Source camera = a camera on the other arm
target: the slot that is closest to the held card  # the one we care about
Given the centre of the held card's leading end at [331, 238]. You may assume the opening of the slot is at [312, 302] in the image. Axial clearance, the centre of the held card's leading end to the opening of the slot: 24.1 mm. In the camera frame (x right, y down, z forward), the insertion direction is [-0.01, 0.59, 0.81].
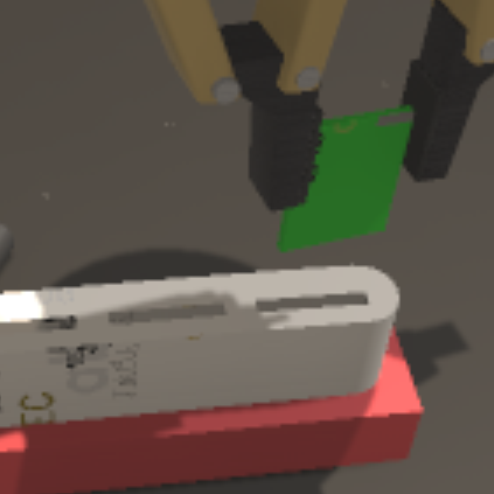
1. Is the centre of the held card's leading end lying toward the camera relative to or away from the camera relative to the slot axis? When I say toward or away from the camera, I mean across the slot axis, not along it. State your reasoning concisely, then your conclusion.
Bottom at [331, 238], slot at [312, 302]
Gap along the axis ≈ 24.1 mm
Pushed straight in, it lands at [316, 317]
Its miss has a component of 14.4 px toward the camera
Scale that way ≈ 3.28 px/mm
Offset = 14.4 / 3.28 = 4.4 mm
So: Toward

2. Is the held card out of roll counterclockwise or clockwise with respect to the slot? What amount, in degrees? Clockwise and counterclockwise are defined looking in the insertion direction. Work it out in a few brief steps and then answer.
Across its bottom, its midline runs from [278, 249] to [382, 227]
Matched to the slot, that would run from [274, 241] to [386, 236]
So it's rolled about 12° counterclockwise
So: Counterclockwise, 12°
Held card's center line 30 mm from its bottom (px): [356, 125]
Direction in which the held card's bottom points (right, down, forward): [-0.04, 0.60, 0.80]
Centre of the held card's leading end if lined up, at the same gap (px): [327, 222]
